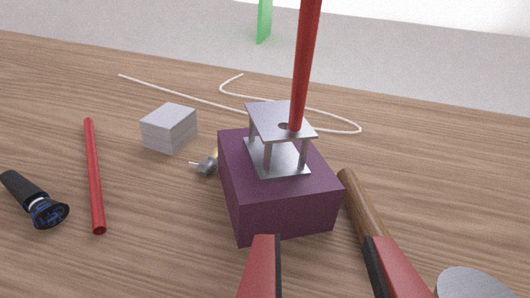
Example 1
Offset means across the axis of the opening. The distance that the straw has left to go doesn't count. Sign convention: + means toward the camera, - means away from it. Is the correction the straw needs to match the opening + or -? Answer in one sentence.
The correction is -.

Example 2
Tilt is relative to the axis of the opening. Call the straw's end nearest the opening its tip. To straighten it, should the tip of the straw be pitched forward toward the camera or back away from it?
The tip should be pitched forward toward the camera.

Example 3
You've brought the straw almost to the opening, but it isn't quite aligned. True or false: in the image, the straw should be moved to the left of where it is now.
True

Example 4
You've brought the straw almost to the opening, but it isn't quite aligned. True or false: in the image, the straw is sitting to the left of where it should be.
False
